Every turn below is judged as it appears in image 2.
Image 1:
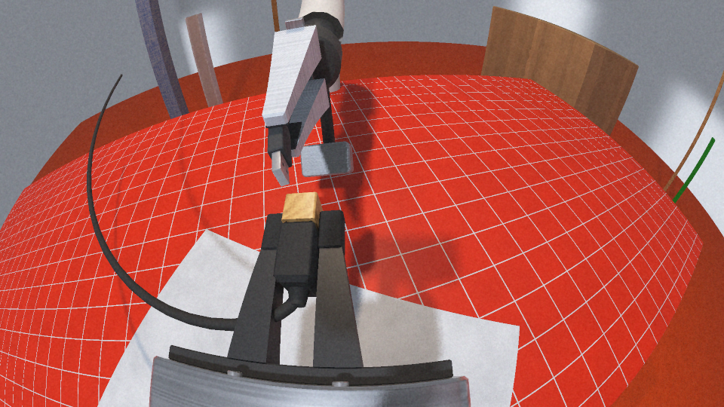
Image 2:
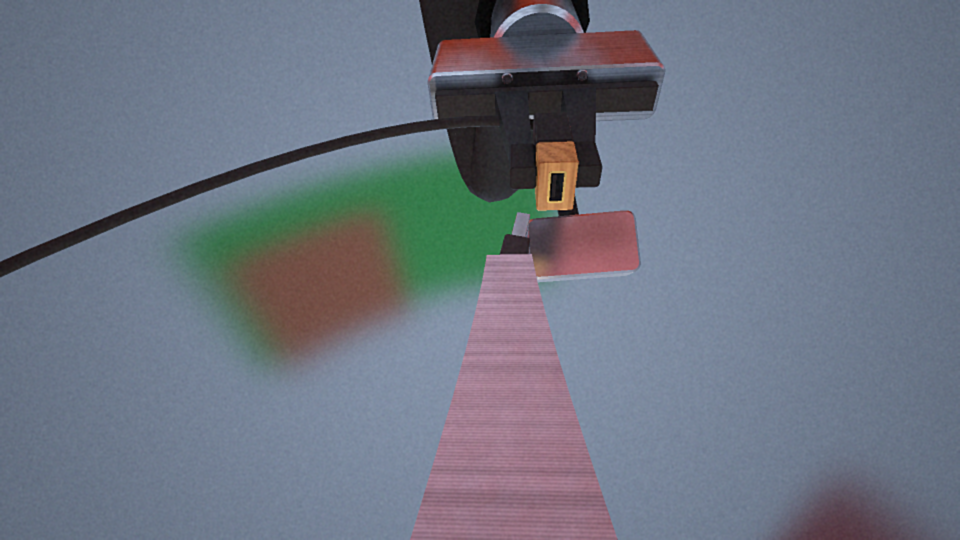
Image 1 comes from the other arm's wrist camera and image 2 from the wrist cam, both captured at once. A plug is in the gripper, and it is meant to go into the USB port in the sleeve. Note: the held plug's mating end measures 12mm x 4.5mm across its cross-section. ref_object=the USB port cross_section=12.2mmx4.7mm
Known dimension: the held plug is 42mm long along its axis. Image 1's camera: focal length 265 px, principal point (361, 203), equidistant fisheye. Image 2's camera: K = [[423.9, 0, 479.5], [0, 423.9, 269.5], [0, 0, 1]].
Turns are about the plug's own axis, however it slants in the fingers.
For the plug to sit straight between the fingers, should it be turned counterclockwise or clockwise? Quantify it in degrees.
4 degrees counterclockwise
